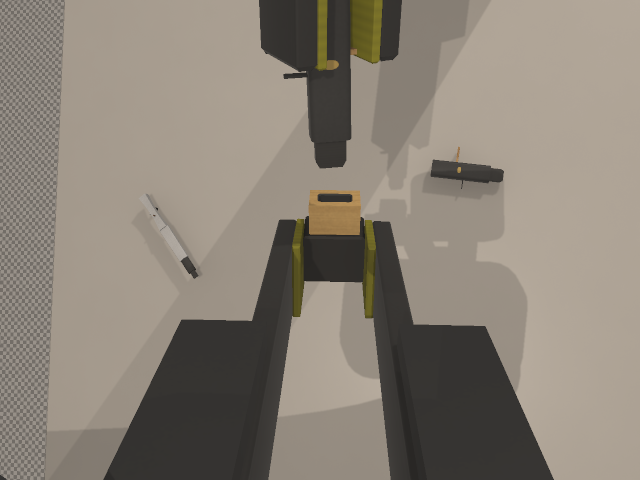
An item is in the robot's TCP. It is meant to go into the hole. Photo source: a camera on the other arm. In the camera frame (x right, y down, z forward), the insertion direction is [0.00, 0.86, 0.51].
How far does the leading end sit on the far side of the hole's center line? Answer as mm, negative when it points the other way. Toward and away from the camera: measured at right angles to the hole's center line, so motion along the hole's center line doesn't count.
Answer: -6.6
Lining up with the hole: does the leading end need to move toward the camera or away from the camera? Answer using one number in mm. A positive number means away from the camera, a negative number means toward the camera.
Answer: 6.6
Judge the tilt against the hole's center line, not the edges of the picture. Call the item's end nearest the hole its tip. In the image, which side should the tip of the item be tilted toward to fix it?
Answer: Left
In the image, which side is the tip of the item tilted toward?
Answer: Right
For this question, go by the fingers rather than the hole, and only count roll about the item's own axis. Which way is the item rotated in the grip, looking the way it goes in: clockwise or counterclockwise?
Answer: clockwise
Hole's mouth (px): (334, 197)
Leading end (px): (330, 165)
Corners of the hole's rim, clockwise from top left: (319, 193), (350, 194), (351, 201), (318, 201)
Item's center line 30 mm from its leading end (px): (327, 44)
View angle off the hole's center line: 63 degrees
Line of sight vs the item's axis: 67 degrees
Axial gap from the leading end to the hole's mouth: 12.4 mm
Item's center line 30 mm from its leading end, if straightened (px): (332, 44)
